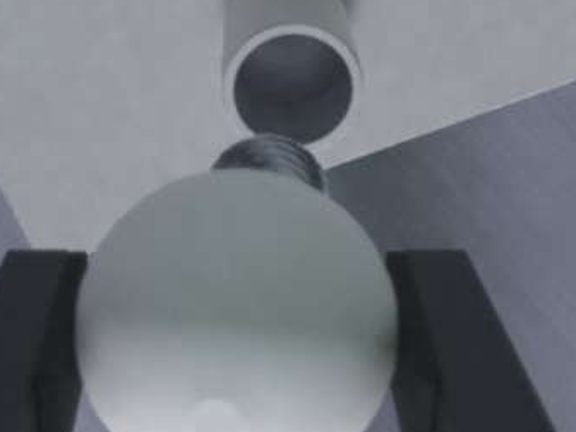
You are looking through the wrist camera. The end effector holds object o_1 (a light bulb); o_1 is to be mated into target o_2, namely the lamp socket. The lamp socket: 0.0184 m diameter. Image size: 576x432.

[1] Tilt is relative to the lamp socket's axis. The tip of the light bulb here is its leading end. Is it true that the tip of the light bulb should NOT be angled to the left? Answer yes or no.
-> no

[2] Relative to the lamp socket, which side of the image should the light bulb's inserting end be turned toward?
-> Left

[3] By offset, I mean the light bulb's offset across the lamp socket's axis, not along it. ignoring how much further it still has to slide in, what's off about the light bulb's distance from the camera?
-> it's too far

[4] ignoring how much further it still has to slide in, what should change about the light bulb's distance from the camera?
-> make it closer

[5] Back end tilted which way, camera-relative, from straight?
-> Toward the camera.

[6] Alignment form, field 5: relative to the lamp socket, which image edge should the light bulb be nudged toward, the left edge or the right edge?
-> Right edge
